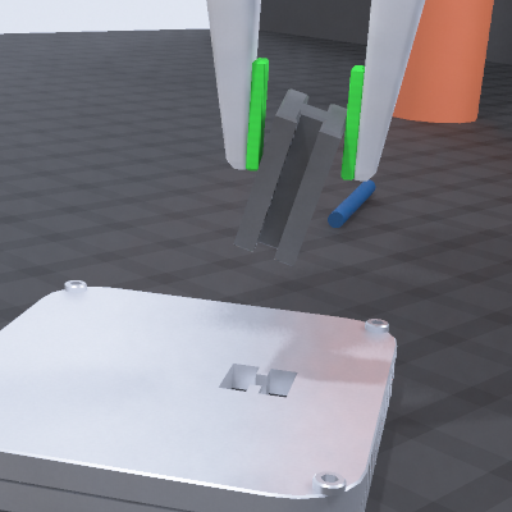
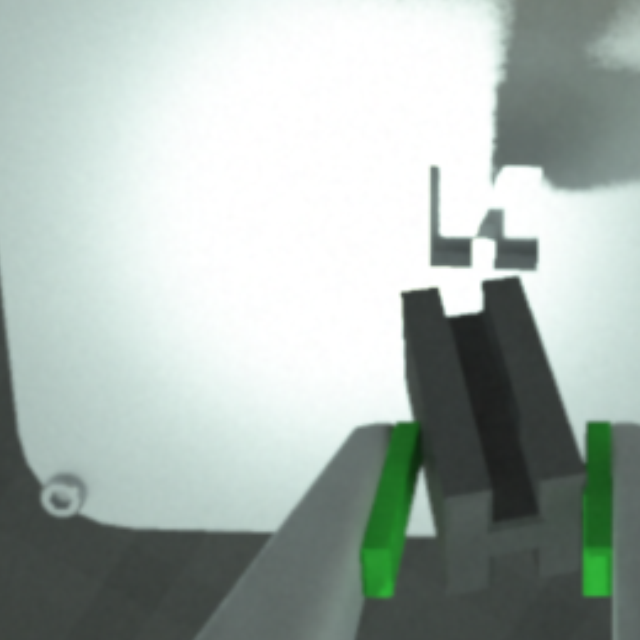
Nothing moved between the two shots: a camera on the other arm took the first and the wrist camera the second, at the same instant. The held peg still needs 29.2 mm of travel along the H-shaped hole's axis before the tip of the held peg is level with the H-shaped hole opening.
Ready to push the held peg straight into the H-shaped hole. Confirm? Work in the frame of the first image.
Not yet. Swing the held peg's rear end 12.7 degrees left and 17.0 degrees away from the camera, pivoting on its tip. Twist it 2.0 degrees clockwise, as seen from its rear end. Then guide it straight in.
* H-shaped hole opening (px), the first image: (258, 379)
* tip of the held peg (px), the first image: (269, 241)
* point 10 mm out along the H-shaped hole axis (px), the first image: (262, 333)
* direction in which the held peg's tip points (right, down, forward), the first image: [-0.25, 0.75, 0.61]
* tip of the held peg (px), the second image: (460, 325)
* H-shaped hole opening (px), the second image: (483, 218)
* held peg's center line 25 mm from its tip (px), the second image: (509, 508)
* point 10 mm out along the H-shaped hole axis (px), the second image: (476, 249)
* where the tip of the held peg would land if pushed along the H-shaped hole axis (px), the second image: (484, 221)
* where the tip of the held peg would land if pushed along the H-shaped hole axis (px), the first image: (258, 380)
